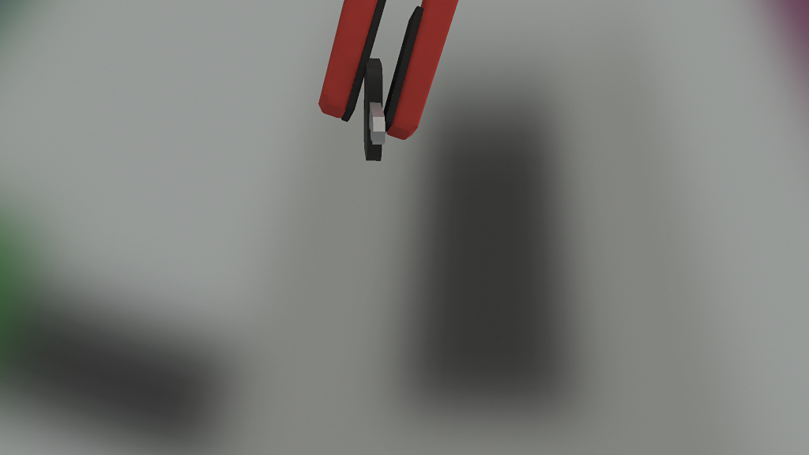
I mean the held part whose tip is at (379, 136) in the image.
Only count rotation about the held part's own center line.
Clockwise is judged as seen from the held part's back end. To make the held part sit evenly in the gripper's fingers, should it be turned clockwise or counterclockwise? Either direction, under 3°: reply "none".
Counterclockwise
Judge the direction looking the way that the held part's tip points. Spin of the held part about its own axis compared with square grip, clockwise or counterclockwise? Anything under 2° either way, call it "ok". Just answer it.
Clockwise
